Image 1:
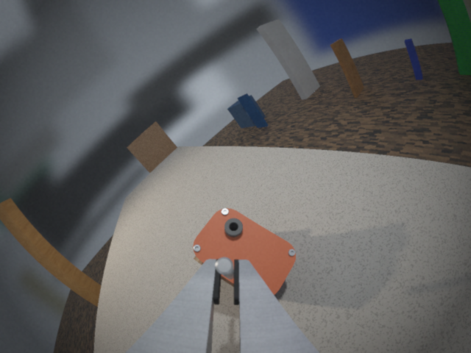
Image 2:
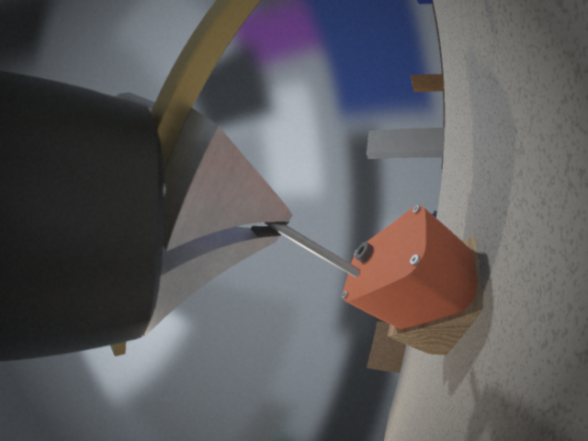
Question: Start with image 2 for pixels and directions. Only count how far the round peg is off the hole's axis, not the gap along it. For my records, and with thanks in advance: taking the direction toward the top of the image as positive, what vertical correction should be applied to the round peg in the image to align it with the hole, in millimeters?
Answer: +11 mm
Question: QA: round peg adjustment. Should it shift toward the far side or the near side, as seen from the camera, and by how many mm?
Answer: Far side, 31 mm
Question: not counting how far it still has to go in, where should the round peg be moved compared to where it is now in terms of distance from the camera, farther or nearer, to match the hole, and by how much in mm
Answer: farther, 31 mm
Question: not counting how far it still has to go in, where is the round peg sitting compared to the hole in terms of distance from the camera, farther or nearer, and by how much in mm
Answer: nearer, 31 mm
